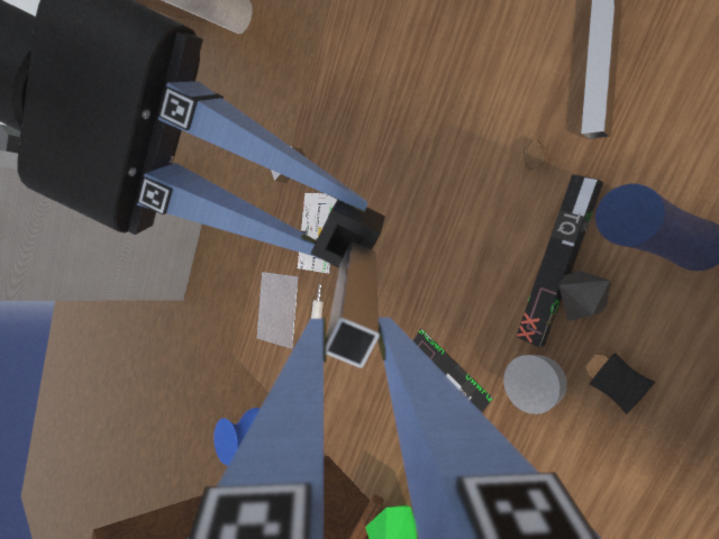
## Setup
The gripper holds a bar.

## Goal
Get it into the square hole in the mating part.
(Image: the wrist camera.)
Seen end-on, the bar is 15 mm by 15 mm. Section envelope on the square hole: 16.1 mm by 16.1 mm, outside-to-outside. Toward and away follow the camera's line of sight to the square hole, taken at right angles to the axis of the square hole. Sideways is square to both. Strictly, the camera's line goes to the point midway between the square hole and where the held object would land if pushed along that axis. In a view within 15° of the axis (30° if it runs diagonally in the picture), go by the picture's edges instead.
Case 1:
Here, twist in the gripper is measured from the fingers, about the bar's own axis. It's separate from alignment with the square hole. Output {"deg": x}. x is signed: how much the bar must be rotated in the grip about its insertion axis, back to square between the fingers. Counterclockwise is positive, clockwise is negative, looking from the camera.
{"deg": 24}
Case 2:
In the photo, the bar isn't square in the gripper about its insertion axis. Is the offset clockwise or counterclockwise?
Clockwise
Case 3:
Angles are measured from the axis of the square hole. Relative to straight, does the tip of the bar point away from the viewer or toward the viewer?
away
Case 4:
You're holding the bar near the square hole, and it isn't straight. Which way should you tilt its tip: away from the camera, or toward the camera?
toward
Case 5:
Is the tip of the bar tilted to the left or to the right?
The tip is tilted to the left.
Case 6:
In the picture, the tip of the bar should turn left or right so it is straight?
right
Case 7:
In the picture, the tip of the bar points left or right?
left
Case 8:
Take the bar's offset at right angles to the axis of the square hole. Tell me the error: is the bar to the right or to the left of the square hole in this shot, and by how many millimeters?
To the right, 9.6 millimeters
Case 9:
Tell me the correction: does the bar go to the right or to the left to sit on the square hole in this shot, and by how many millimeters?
To the left, 9.6 millimeters
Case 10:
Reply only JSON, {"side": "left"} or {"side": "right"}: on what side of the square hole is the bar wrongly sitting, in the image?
{"side": "right"}
